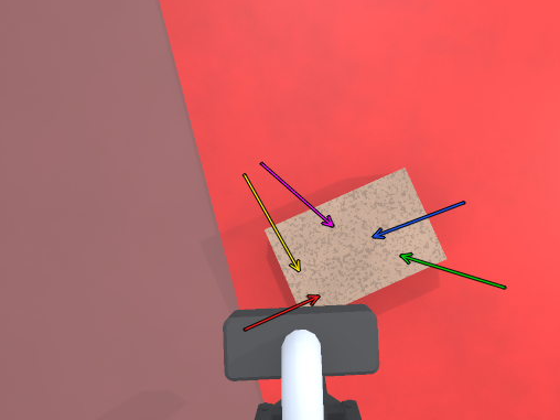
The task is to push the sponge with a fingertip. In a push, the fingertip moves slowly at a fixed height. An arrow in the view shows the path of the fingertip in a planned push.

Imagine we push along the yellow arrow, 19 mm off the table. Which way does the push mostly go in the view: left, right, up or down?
down

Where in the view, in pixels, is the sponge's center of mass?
[354, 244]

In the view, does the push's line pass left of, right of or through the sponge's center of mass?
Left of it

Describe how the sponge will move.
It slides, and turns counterclockwise by about 35° (seen from above).
